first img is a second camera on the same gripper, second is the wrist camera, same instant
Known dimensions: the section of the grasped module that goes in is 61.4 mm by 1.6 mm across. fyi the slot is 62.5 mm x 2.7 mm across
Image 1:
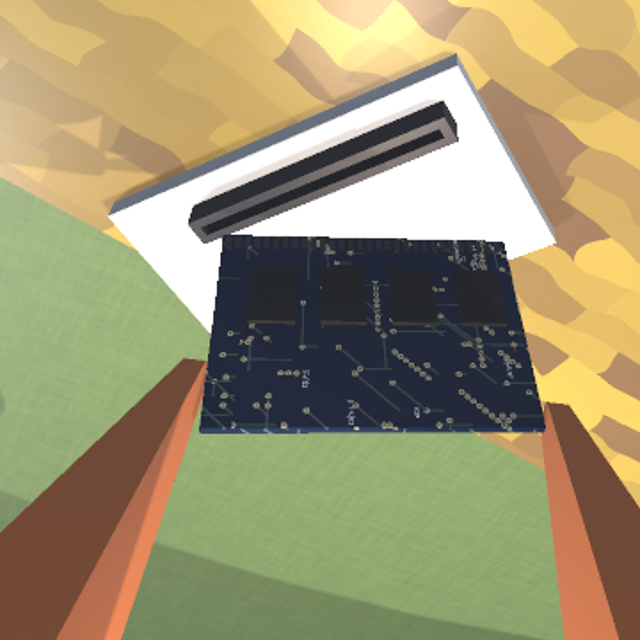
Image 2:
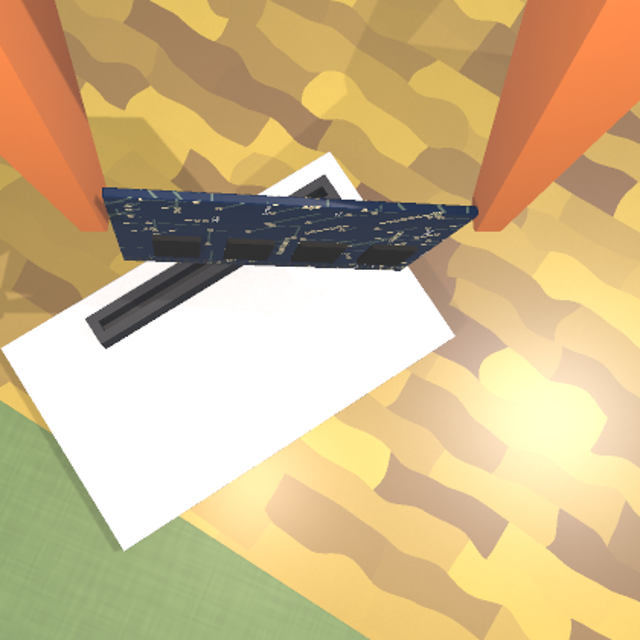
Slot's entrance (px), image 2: (215, 257)
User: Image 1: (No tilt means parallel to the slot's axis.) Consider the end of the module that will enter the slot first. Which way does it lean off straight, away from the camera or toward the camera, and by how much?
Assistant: Toward the camera, 4°
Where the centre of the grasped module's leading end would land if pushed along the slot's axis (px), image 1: (368, 204)
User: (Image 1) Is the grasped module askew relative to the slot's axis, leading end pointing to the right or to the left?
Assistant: Left
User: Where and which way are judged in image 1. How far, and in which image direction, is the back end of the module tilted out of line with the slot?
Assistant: 5° to the right
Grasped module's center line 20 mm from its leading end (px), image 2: (276, 240)
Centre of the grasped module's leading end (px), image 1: (365, 239)
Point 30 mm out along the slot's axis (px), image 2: (207, 213)
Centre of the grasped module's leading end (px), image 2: (265, 262)
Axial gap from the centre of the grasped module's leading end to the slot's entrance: 12 mm
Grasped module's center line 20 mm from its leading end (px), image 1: (369, 311)
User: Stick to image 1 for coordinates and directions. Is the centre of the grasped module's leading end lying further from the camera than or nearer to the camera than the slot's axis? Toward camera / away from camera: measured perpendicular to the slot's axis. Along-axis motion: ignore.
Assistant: Further
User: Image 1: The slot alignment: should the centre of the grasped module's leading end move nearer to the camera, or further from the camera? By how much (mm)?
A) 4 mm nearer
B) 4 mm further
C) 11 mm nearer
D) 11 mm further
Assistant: A
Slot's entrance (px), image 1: (318, 184)
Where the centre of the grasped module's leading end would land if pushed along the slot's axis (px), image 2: (264, 276)
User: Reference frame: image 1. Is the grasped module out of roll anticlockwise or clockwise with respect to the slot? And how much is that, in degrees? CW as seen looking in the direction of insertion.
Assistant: 33° clockwise
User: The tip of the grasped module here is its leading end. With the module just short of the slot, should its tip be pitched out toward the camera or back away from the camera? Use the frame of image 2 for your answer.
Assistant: Out toward the camera
